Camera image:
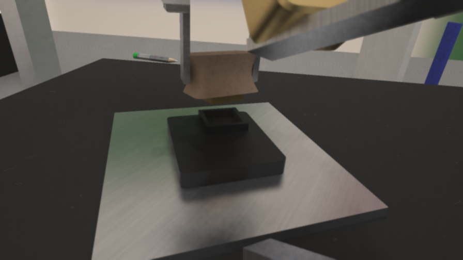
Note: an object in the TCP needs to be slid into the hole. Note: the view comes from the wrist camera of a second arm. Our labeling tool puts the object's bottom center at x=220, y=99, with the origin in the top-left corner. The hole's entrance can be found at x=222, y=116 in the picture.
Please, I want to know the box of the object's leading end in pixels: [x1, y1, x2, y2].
[200, 94, 241, 104]
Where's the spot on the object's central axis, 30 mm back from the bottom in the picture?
x=219, y=62
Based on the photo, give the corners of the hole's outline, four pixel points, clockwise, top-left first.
x=202, y=111, x=233, y=108, x=243, y=121, x=210, y=124
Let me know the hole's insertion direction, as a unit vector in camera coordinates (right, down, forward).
[-0.05, 0.89, 0.45]
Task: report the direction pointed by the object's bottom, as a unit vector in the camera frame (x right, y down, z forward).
[0.01, 0.94, 0.33]
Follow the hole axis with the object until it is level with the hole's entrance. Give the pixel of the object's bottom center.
x=220, y=114
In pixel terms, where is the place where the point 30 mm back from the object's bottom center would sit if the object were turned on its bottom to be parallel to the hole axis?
x=222, y=63
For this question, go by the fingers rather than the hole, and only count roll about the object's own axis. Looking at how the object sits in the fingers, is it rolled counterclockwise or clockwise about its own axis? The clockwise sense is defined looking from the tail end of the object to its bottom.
counterclockwise
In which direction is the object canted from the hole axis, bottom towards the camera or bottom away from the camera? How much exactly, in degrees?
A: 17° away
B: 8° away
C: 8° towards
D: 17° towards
C
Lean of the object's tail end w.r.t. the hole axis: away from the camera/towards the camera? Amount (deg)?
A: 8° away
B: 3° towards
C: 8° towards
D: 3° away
A
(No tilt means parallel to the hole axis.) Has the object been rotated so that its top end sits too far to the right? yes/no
no
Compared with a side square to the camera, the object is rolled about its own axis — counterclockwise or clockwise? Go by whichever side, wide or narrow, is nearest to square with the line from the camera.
counterclockwise
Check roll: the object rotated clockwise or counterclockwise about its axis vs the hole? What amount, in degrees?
counterclockwise, 10°
